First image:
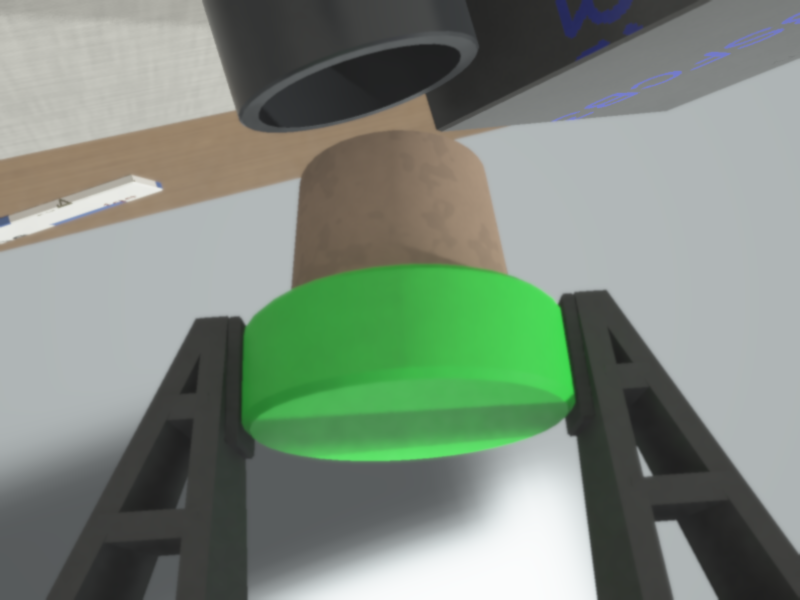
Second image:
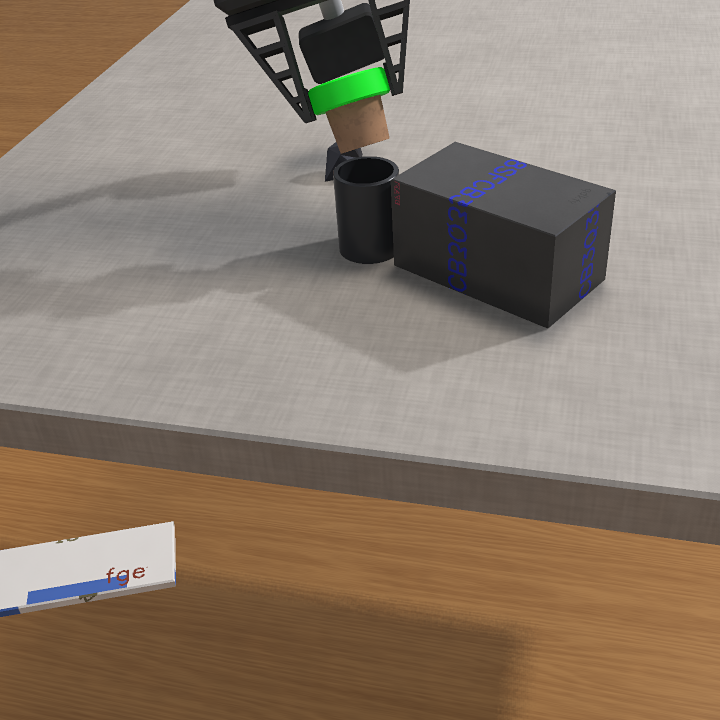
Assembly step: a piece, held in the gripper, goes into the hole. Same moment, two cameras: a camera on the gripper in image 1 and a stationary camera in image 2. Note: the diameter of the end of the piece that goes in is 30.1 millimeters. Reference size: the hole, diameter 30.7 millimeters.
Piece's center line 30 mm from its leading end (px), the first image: (406, 381)
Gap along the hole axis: 14.8 mm
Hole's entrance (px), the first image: (360, 89)
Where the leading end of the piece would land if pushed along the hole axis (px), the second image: (366, 171)
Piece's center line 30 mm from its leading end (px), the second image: (348, 90)
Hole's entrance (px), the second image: (365, 170)
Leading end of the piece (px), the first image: (393, 187)
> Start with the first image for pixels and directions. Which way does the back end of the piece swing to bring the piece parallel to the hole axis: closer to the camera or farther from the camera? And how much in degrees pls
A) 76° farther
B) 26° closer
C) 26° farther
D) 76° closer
C
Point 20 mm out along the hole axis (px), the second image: (363, 136)
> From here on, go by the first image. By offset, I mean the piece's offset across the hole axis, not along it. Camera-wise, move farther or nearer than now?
Nearer
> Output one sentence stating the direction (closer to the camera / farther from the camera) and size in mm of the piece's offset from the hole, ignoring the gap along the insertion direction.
The piece is 1.1 mm farther from the camera.
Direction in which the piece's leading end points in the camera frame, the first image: [-0.06, -0.91, 0.40]
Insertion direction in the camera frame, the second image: [0.06, 0.79, 0.61]
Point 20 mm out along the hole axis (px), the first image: (400, 221)
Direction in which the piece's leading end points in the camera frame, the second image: [0.29, 0.93, 0.21]
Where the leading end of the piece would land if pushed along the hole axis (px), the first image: (363, 90)
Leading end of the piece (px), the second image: (365, 146)
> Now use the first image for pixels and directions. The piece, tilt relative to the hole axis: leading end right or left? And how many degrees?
Right, 11°
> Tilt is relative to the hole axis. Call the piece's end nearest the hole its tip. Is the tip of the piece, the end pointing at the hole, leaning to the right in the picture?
Yes
